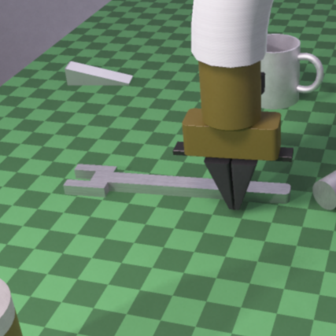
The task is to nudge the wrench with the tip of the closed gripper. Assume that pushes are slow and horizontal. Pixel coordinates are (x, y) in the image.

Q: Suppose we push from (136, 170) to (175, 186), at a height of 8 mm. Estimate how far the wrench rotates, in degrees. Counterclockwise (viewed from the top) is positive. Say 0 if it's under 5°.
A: 0
